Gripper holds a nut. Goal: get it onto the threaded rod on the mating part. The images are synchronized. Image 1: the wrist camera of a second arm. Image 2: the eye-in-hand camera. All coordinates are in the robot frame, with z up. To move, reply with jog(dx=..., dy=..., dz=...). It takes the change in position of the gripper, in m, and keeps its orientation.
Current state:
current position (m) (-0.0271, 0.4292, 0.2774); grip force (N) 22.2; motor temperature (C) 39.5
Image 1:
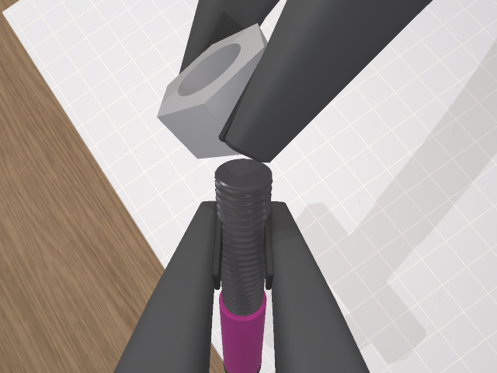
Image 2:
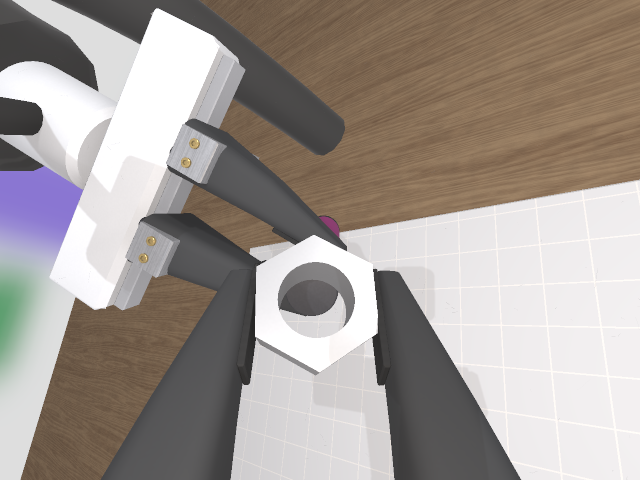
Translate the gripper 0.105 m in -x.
jog(dx=-0.1050, dy=0.0000, dz=0.0000)
